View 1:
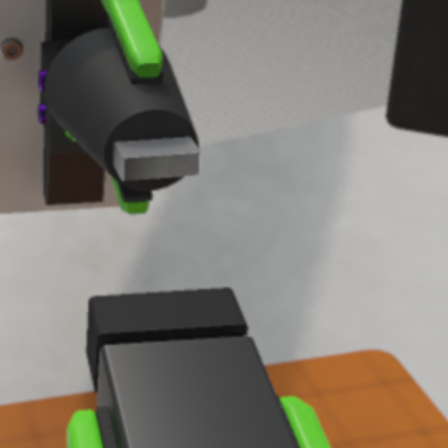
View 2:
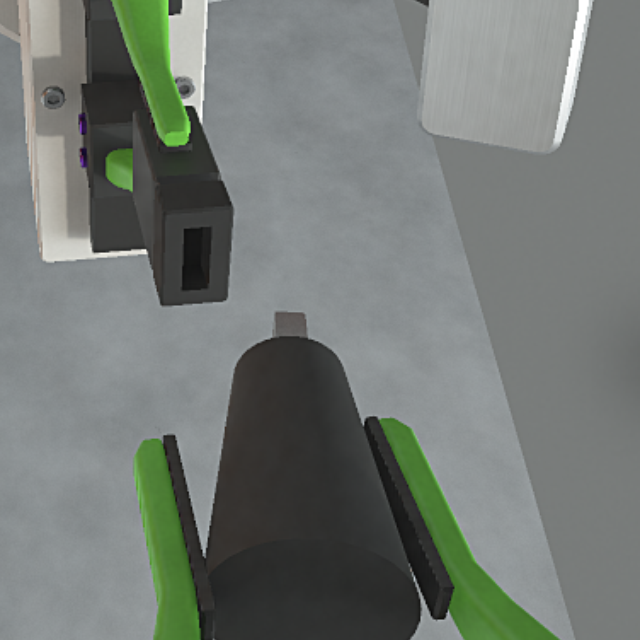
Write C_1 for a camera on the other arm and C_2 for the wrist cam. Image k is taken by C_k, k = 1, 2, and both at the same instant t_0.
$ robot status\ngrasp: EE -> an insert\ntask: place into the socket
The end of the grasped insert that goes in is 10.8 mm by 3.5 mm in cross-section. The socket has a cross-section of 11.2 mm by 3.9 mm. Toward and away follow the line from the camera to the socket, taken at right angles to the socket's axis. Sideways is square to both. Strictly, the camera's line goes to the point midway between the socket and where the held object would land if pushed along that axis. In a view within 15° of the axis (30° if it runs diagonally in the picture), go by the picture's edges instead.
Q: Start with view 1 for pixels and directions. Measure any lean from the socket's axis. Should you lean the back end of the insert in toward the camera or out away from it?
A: toward
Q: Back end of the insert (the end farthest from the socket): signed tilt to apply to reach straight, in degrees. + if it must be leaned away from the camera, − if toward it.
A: -11°
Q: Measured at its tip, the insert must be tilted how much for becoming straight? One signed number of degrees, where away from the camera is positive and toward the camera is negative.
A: +11°
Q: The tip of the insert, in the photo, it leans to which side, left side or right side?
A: right
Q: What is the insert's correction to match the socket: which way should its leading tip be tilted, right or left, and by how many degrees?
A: Left, 5 degrees
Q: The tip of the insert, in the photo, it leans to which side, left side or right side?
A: right
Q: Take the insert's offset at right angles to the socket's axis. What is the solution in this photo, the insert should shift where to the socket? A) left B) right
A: A
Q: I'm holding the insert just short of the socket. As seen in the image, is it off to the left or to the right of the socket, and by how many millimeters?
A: To the right, 7 mm
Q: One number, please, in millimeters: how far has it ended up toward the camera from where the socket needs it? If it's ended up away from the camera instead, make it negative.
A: +4 mm
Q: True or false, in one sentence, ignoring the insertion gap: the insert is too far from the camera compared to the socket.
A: False, it is not too far from the camera.
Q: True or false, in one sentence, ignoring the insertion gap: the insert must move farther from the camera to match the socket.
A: True, it must move farther from the camera.
